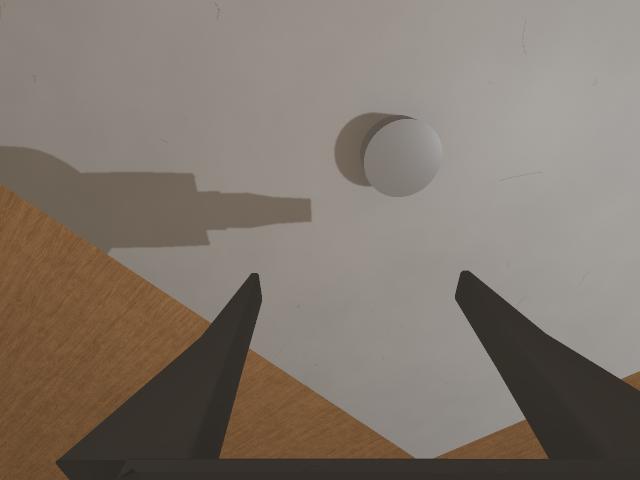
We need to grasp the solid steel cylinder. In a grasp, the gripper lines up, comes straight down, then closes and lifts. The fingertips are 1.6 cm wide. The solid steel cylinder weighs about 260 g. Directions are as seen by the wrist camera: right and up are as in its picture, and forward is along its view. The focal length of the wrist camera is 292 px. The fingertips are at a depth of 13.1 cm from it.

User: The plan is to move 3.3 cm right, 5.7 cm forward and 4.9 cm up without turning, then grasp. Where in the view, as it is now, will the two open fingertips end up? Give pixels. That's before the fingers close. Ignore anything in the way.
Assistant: (329, 196) and (467, 194)

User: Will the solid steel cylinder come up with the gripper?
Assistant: No.
